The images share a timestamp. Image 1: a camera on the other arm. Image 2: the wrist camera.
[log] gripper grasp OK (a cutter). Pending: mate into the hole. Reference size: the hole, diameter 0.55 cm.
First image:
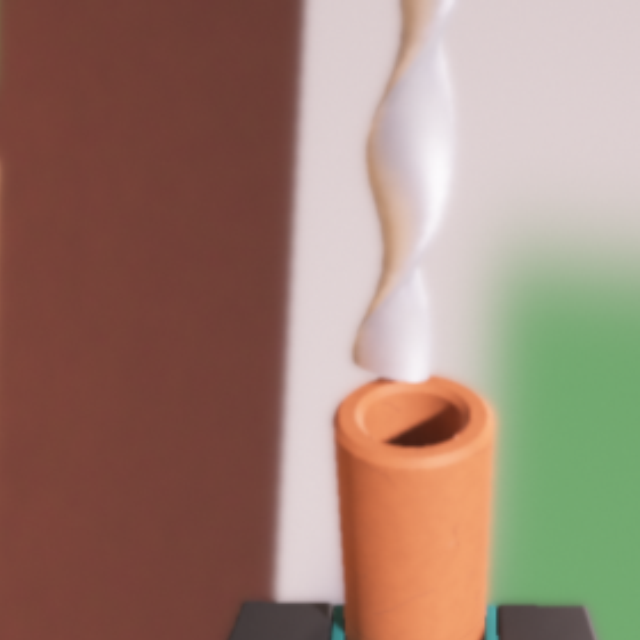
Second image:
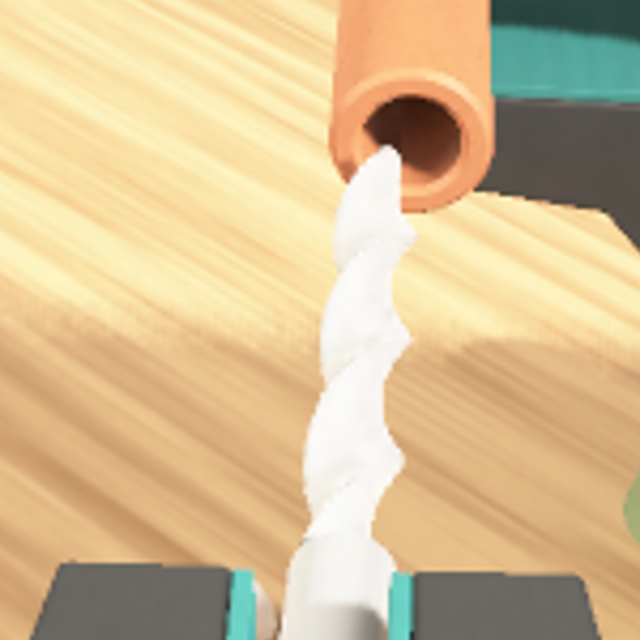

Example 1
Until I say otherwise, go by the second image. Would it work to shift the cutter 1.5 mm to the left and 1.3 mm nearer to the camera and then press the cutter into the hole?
No. That move goes the wrong way. Swing the cutter's tail end 5.8 deg further from the camera, pivoting on its leading end. Shift the cutter 1.5 mm to the right and 1.3 mm nearer to the camera. Then push it straight in.
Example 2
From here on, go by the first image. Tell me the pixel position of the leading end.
[390, 368]
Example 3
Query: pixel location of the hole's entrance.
[413, 413]
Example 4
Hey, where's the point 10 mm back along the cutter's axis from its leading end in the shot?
[406, 189]
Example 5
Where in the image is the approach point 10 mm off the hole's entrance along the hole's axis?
[411, 240]
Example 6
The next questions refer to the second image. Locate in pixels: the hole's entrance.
[411, 146]
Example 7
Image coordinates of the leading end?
[380, 183]
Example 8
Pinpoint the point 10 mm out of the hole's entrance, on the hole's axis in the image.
[408, 246]
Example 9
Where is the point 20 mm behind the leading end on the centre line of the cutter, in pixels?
[363, 368]
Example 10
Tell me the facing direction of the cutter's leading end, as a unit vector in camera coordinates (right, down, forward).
[0.01, -0.56, 0.83]
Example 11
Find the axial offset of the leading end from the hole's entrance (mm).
1.8
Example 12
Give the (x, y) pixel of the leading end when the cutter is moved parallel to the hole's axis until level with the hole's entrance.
[381, 165]
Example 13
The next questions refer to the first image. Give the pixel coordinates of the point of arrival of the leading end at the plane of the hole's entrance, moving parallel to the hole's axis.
[390, 396]
